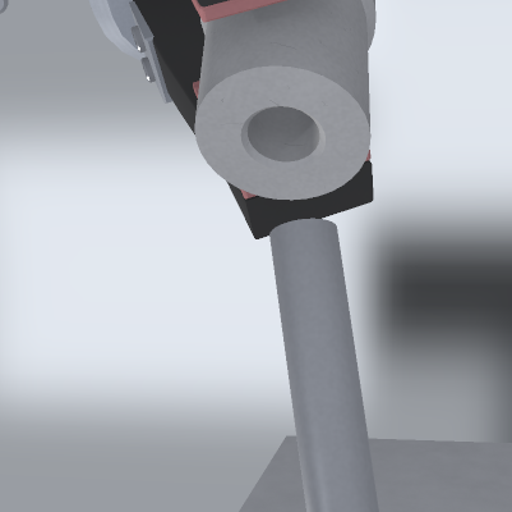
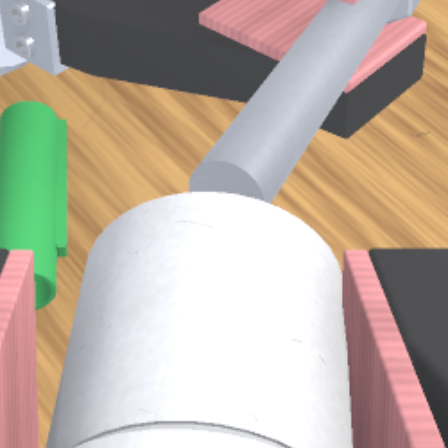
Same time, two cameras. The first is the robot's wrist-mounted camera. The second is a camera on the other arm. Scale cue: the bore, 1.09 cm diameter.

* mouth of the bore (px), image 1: (283, 139)
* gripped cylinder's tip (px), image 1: (303, 232)
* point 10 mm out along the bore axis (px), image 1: (281, 190)
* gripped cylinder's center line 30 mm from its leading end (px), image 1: (333, 444)
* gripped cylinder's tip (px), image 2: (226, 196)
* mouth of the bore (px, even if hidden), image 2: (213, 290)
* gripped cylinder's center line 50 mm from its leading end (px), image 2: (349, 23)
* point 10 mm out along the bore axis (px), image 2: (218, 220)
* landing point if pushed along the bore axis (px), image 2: (217, 312)
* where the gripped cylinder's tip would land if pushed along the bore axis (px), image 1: (305, 141)
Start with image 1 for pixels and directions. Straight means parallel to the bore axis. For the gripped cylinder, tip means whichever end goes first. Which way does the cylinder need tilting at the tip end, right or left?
Right
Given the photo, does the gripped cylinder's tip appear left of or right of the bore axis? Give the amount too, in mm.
right, 3.3 mm
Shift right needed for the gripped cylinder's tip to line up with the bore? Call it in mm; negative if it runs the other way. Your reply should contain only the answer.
-3.3
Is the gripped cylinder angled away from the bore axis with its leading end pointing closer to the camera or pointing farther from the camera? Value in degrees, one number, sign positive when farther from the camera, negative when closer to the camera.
-19
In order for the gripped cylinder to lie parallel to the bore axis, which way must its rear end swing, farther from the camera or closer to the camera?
closer
